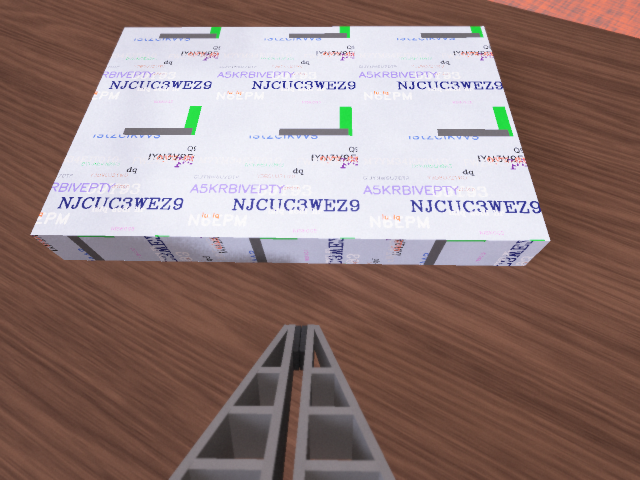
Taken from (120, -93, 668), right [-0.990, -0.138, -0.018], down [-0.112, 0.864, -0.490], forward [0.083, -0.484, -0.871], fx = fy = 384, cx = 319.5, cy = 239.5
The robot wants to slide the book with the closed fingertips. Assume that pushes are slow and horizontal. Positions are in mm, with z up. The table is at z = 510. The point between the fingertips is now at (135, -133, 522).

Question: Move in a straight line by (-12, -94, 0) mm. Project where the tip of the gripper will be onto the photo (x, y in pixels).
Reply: (355, 152)

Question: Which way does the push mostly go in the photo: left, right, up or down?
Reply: up

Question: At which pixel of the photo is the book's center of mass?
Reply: (296, 130)

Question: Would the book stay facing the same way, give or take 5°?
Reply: No.
